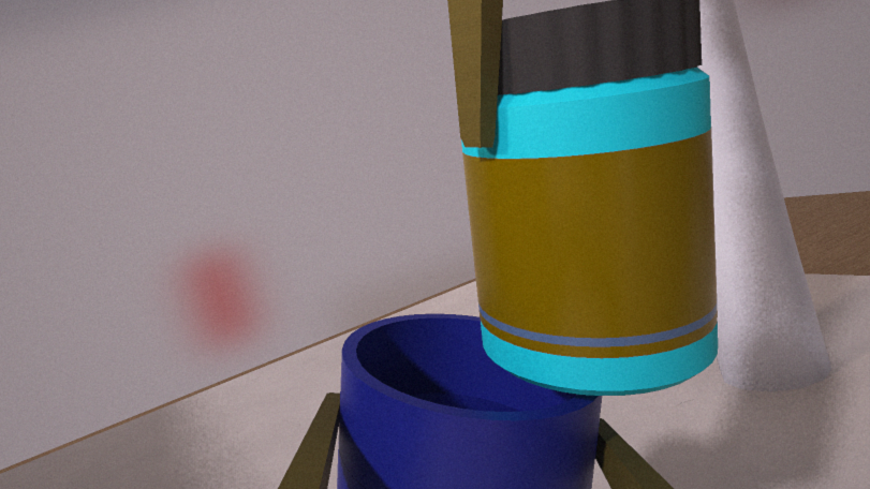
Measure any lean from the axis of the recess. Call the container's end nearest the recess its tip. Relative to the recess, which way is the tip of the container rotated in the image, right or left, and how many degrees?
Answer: Right, 9 degrees
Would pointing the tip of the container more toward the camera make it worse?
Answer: No
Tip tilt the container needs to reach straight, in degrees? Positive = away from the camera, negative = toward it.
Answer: -4°
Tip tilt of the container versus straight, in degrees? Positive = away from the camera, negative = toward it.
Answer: +4°
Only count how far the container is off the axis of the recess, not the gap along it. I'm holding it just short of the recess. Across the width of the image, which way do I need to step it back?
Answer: To the left.
